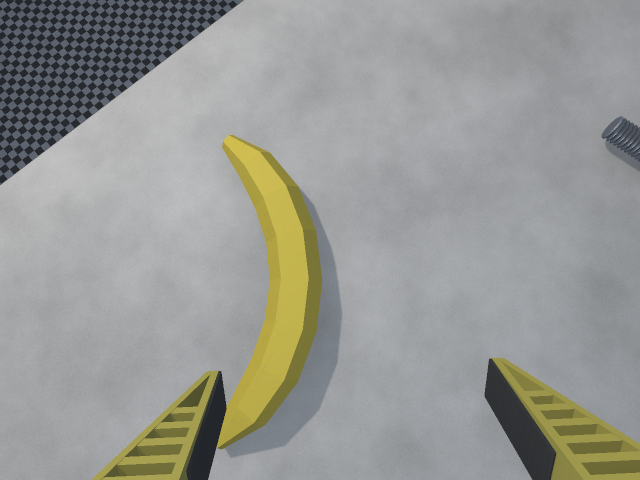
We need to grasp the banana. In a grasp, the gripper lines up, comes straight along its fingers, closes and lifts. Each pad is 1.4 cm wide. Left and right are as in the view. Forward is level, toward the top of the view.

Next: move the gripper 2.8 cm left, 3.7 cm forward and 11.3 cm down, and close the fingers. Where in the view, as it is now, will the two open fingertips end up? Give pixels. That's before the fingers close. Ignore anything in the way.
(223, 285) and (355, 279)

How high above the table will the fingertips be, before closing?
1.3 cm

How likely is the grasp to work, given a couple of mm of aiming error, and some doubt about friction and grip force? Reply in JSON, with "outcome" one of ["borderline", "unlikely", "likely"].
{"outcome": "likely"}
